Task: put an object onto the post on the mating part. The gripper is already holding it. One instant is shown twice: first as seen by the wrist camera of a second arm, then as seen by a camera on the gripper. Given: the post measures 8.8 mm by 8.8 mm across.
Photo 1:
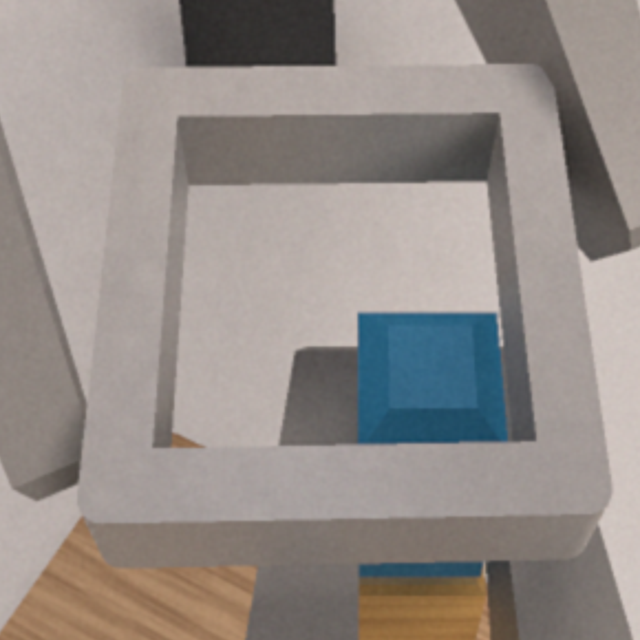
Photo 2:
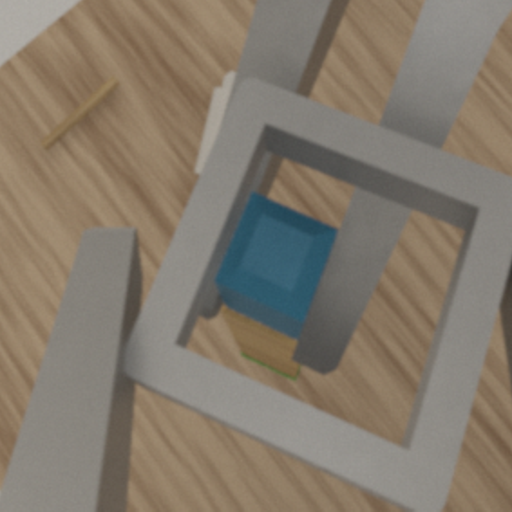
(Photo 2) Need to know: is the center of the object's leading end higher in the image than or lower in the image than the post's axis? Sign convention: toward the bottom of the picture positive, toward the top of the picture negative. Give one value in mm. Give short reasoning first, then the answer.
Leading end at [327, 292], post at [276, 251]
Gap along the axis ≈ 1.8 mm
Pushed straight on, it lands at [326, 294]
Its miss has a component of 43.0 px toward the bottom of the picture
Scale that way ≈ 11.79 px/mm
Offset = 43.0 / 11.79 = 3.6 mm
Answer: 3.6

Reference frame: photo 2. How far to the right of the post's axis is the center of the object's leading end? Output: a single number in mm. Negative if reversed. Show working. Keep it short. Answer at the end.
Leading end at [327, 292], post at [276, 251]
Gap along the axis ≈ 1.8 mm
Pushed straight on, it lands at [326, 294]
Its miss has a component of 48.4 px right
Scale that way ≈ 11.15 px/mm
Offset = 48.4 / 11.15 = 4.3 mm
Answer: 4.3

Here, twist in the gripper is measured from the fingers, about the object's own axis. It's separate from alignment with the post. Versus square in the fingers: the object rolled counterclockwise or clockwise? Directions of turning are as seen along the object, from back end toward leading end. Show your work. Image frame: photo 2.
Across its leading end, its midline runs from [190, 233] to [472, 354]
Square in the fingers, that would run from [178, 291] to [477, 292]
So it's rolled about 22° clockwise
Answer: Clockwise

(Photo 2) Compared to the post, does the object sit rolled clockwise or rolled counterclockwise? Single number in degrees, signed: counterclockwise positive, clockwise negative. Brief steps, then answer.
Across its leading end, its midline runs from [190, 233] to [472, 354]
Matched to the post, that would run from [192, 230] to [471, 357]
So it's rolled about 1° counterclockwise
Answer: 1

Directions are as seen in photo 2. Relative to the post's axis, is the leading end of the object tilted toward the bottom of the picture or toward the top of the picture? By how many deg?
Down, 3 degrees
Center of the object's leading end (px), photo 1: [340, 327]
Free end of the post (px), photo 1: [431, 366]
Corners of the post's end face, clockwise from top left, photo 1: [388, 325], [471, 325], [477, 408], [389, 408]
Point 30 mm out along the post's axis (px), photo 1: [463, 60]
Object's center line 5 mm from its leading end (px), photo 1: [341, 291]
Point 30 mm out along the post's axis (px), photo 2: [274, 183]
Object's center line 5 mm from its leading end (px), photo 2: [329, 281]
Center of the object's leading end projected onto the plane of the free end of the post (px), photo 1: [340, 341]
